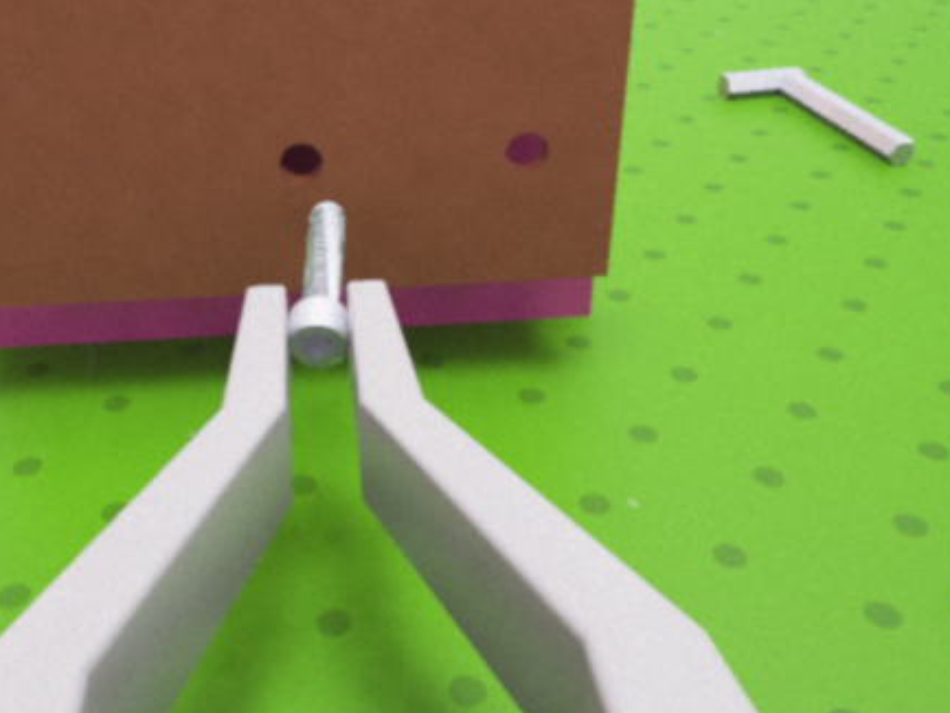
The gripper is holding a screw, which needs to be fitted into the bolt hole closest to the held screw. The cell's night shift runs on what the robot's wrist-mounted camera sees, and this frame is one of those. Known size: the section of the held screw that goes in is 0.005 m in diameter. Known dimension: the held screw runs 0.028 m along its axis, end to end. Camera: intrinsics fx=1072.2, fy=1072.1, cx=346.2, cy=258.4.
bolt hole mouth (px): (301, 163)
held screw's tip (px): (327, 216)
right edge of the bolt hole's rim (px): (323, 162)
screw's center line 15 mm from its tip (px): (322, 279)
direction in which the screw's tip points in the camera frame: [0.03, -0.58, 0.81]
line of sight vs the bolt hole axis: 23°
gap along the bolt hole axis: 8 mm
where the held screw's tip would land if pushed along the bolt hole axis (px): (325, 192)

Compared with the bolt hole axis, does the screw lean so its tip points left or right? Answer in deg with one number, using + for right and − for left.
5

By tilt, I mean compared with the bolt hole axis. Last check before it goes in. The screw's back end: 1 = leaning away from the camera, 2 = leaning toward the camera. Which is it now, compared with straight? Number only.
1

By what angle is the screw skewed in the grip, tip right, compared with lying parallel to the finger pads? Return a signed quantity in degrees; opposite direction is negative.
5

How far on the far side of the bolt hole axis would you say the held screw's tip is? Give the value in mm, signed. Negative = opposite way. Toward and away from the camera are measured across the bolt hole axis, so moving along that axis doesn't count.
5

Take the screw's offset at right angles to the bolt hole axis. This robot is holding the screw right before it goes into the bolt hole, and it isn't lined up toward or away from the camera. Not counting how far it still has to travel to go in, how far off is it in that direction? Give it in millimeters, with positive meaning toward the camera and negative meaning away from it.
-5 mm
